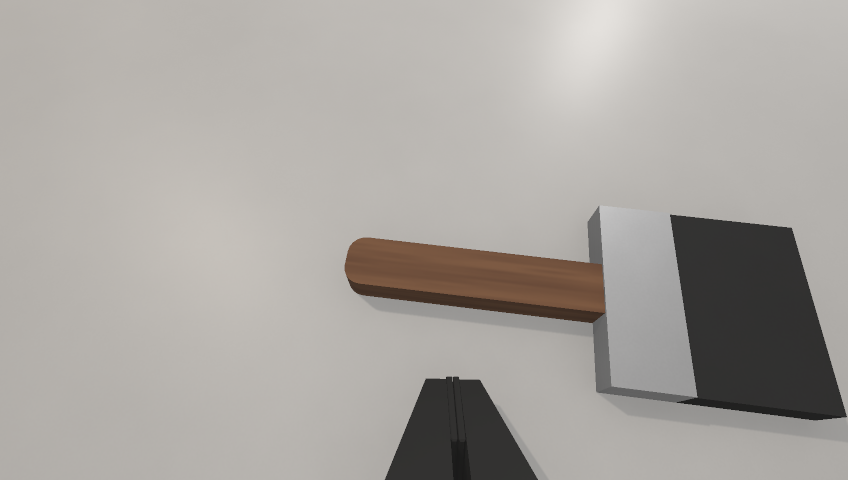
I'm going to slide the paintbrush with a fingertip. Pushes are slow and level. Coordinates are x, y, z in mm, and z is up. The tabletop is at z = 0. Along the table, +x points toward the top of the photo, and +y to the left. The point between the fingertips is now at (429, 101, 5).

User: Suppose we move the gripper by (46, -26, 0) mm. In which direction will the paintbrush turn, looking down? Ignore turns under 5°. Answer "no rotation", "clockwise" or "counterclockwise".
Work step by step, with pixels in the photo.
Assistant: The push goes from (451, 395) to (517, 264).
In the photo, it goes mostly up.
The center of mass is at (625, 297).
The push's line passes left of the center of mass.
Pushing up, left of the center of mass, turns it clockwise.
Answer: clockwise
